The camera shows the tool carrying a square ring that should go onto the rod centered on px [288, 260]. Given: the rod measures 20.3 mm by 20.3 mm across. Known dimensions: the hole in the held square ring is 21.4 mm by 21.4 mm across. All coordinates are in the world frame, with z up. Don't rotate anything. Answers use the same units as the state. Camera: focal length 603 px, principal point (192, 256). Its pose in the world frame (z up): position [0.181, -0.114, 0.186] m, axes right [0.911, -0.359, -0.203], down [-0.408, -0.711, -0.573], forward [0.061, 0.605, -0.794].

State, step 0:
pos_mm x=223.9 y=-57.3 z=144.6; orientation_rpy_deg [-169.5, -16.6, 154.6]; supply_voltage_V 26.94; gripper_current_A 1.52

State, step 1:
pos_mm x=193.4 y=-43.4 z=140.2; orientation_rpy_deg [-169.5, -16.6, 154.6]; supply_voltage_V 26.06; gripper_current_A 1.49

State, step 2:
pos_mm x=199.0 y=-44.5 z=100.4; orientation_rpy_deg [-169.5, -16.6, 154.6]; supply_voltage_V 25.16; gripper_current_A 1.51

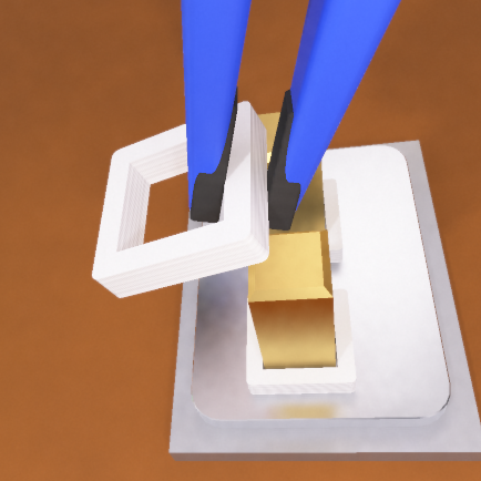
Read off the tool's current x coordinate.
199.0 mm

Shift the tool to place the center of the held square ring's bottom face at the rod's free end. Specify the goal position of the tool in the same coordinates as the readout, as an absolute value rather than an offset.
x=218.8 y=-38.2 z=62.0

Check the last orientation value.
[-169.5, -16.6, 154.6]

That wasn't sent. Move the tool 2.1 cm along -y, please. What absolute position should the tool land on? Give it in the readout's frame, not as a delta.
x=199.0 y=-65.5 z=100.4
